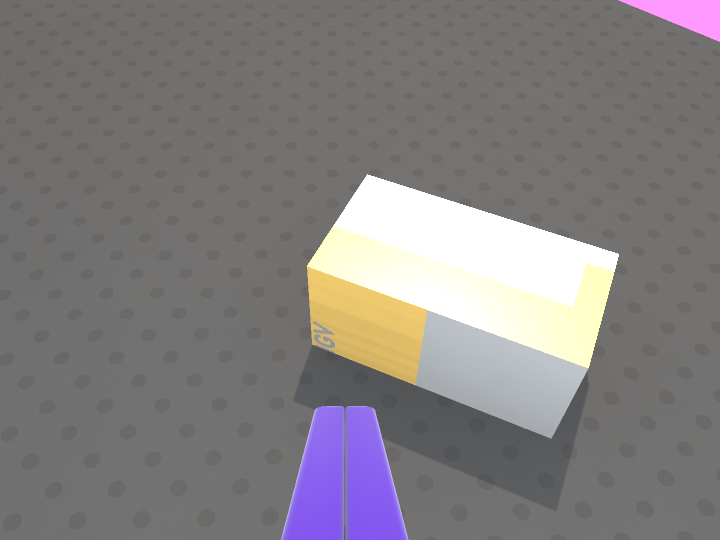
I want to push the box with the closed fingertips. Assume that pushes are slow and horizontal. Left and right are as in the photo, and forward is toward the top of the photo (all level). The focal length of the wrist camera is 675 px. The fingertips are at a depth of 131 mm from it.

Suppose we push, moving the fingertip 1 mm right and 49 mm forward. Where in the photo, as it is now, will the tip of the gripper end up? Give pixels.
(351, 231)

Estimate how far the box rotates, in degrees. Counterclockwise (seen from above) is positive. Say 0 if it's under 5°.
-32

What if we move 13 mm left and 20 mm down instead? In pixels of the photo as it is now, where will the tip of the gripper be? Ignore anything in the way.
(284, 458)
